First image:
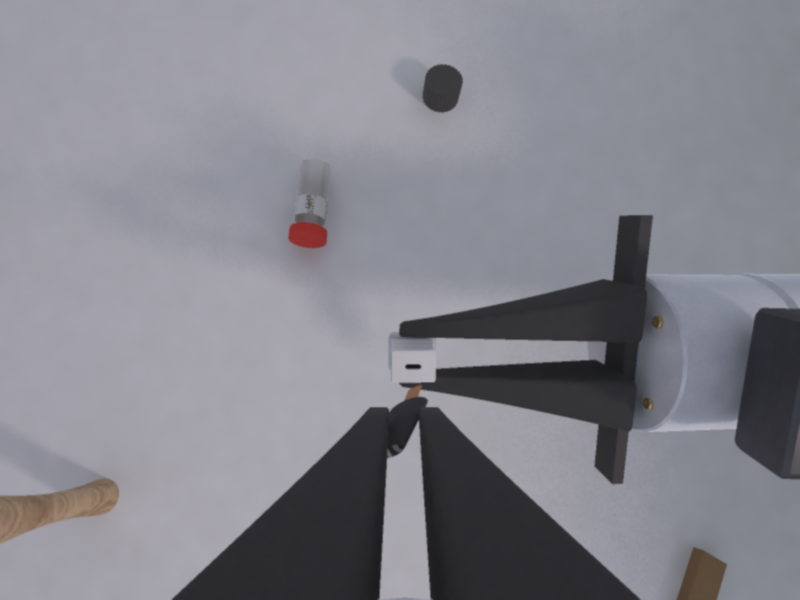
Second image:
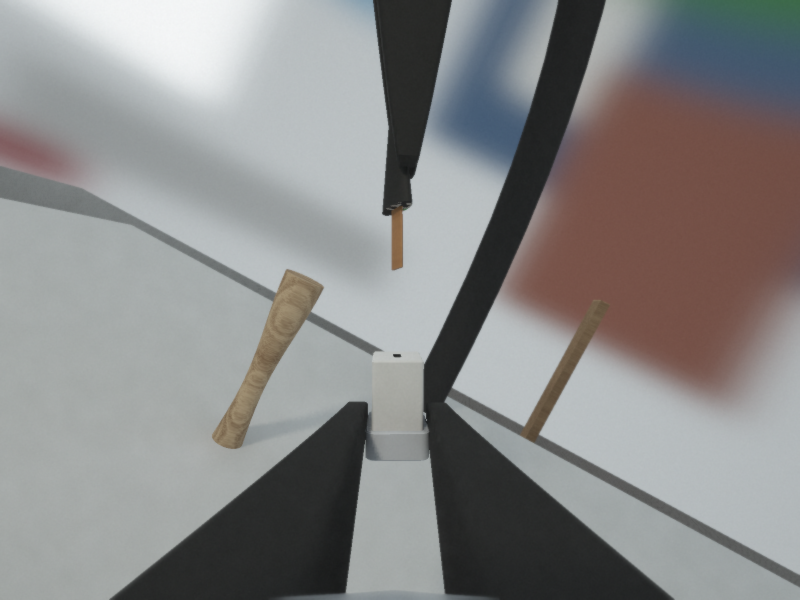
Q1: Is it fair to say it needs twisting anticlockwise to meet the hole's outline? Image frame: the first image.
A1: No
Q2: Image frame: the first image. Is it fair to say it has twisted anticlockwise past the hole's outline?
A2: Yes
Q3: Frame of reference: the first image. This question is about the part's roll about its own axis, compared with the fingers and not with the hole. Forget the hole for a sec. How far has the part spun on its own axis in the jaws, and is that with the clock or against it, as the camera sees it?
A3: 29 degrees against the clock
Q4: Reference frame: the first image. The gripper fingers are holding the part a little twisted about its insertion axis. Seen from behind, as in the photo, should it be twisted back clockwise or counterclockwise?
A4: Clockwise
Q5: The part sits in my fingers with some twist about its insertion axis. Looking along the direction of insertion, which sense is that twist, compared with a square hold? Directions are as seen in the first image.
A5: Counterclockwise
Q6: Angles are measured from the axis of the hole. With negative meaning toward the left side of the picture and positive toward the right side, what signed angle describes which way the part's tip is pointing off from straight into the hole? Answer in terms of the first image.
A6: +9°
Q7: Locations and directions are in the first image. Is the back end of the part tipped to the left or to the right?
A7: left
